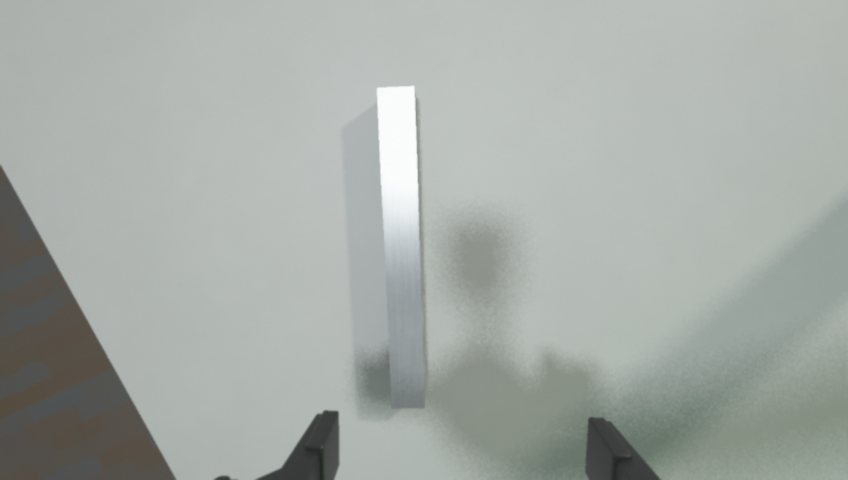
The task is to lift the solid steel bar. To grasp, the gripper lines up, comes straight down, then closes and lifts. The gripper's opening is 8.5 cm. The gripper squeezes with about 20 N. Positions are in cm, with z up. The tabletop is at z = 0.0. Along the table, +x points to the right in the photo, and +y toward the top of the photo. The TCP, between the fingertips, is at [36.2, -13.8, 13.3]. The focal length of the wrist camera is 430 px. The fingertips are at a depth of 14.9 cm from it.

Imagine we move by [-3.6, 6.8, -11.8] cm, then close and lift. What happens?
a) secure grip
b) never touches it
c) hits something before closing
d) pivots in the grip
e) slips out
a
